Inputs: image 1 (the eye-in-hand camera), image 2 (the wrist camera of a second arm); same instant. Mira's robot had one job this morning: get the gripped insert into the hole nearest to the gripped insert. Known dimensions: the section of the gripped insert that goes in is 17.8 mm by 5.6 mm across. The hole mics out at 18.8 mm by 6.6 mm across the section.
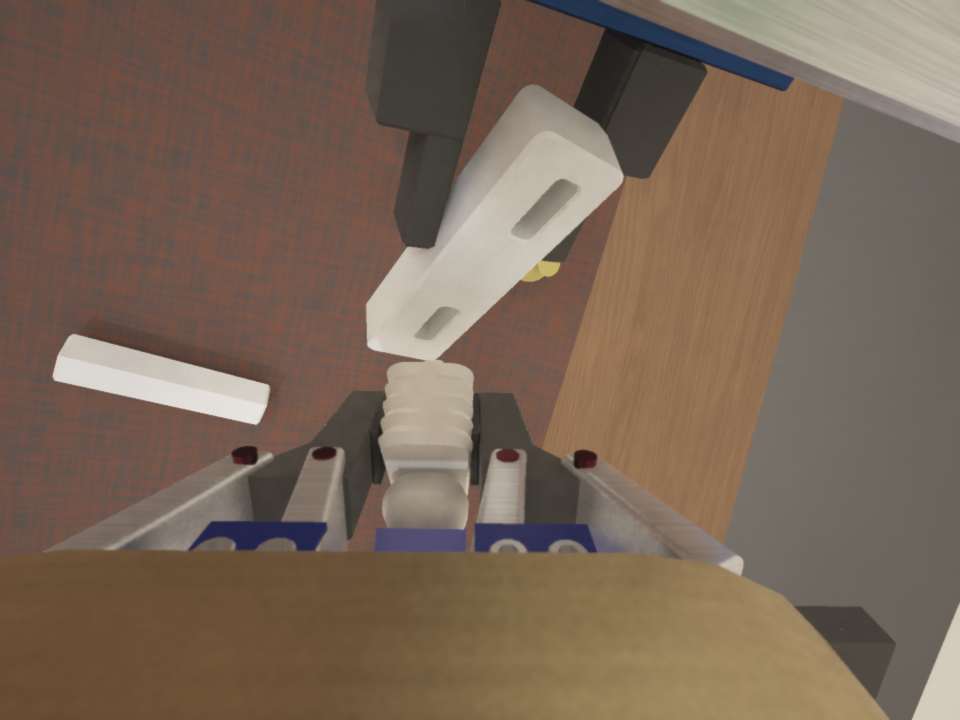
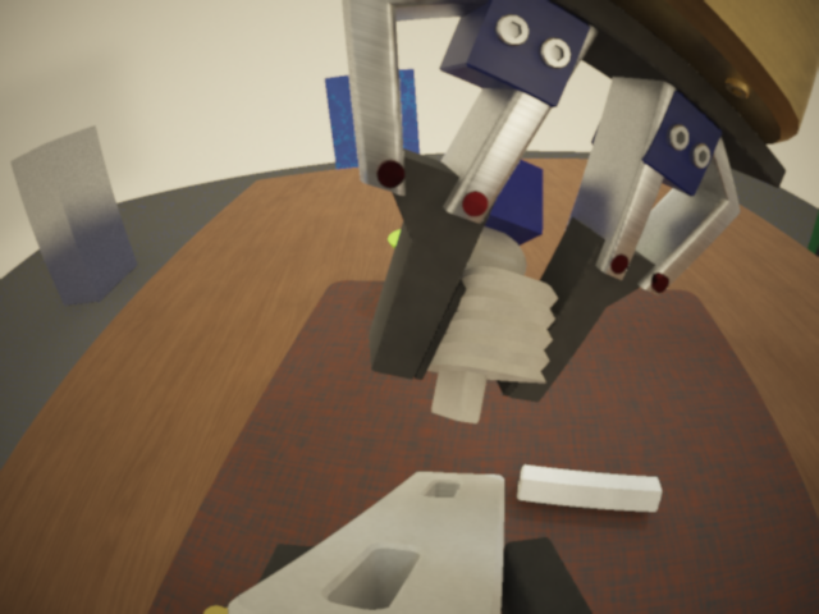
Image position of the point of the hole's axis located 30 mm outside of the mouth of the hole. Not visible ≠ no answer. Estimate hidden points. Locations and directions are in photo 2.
(447, 362)
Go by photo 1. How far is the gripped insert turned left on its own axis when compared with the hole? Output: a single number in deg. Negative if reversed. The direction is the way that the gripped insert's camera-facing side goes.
31
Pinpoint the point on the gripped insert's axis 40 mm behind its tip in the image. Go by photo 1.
(425, 517)
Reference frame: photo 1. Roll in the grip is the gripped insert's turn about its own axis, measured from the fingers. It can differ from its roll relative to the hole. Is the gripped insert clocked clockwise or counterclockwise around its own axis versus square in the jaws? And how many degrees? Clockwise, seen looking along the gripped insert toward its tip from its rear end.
clockwise, 2°
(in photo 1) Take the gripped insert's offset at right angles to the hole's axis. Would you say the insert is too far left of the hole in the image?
Yes
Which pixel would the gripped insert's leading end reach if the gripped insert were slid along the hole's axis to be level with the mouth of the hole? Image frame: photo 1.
(429, 326)
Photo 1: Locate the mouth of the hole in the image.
(435, 325)
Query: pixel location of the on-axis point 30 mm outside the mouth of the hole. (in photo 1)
(445, 417)
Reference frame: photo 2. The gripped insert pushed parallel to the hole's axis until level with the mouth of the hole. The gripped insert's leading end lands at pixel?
(450, 487)
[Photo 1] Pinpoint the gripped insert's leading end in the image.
(434, 376)
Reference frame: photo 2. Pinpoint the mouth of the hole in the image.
(443, 487)
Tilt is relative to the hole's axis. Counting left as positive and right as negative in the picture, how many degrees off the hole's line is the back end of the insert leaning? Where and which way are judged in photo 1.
8°
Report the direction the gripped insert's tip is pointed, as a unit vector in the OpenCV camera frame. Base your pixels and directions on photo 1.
[0.00, -0.84, 0.55]
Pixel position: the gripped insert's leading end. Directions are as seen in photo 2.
(453, 417)
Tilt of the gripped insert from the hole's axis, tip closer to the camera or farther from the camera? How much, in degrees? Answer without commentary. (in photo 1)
farther, 5°
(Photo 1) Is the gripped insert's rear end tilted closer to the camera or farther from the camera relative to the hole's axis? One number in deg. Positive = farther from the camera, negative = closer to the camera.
-5
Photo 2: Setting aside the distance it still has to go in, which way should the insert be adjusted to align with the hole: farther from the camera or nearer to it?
Nearer
